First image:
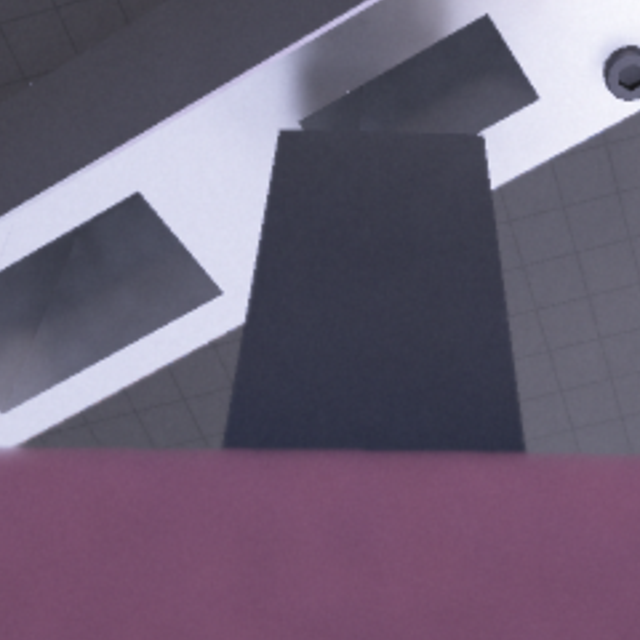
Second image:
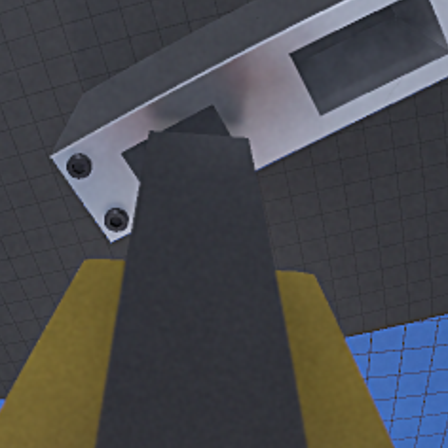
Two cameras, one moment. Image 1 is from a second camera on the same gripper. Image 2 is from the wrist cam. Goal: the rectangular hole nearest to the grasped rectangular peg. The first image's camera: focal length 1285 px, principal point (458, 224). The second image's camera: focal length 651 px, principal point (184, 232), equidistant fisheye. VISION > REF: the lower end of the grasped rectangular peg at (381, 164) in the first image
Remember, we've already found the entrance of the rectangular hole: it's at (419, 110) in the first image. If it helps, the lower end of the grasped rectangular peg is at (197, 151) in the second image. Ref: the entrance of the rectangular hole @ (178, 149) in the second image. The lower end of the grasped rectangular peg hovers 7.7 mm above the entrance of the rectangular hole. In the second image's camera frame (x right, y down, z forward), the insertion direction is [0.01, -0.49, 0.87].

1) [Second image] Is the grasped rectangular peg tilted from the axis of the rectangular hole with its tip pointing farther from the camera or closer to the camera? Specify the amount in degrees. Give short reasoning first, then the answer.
Tip at (197, 151)
50 mm back along its center line: (198, 271)
If it were straight, that would be at (198, 271)
The difference has a component of 0.0 px closer to the camera
At about 5.31 px/mm, that's 0.0 / 5.31 = 0.0 mm
Its back end leans asin(0.0 / 50) = 0° that way
Final answer: 0°
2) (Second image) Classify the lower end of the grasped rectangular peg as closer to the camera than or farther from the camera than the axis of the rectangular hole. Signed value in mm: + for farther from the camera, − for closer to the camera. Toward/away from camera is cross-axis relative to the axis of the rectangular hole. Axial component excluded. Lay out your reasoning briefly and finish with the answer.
The second image: tip at (197, 151), rectangular hole at (178, 149)
The first image: tip at (381, 164), rectangular hole at (419, 110)
Let g be the gap along the axis, d the offset away from the second image's camera, and s the offset to the right in the second image
s ≈ 4.3 mm
In the second image it looks 0.0 mm out along the axis: 0.38 g + 0.93 d - 0.03 s = 0.0
In the first image it looks 5.8 mm out along the axis: 0.43 g - 0.9 d - 0.02 s = 5.8
Solving: g = 7.5 mm, d = -2.9 mm
Final answer: -2.9
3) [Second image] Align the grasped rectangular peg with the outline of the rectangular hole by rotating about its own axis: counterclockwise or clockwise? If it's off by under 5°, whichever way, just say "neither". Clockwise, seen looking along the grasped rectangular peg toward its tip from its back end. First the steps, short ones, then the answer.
Across its tip, its midline runs from (153, 148) to (241, 154)
Matched to the rectangular hole, that would run from (159, 170) to (236, 131)
So it's rolled about 34° clockwise
Final answer: Counterclockwise
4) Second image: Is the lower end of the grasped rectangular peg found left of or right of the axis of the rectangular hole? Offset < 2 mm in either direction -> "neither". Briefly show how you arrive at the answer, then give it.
Tip at (197, 151), rectangular hole at (178, 149)
Gap along the axis ≈ 7.7 mm
Pushed straight in, it lands at (197, 138)
Its miss has a component of 18.3 px right
Scale that way ≈ 4.22 px/mm
Offset = 18.3 / 4.22 = 4.3 mm
Final answer: Right
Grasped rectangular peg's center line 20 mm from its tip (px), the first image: (379, 259)
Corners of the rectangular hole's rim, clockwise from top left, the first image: (297, 121), (487, 12), (540, 98), (356, 200)
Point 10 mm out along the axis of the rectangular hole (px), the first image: (420, 149)
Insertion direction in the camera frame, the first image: [-0.04, -0.50, 0.86]
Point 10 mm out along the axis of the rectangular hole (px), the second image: (177, 166)
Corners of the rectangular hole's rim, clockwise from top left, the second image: (120, 153), (212, 104), (237, 146), (146, 192)
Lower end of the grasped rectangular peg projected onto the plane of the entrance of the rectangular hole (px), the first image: (382, 133)
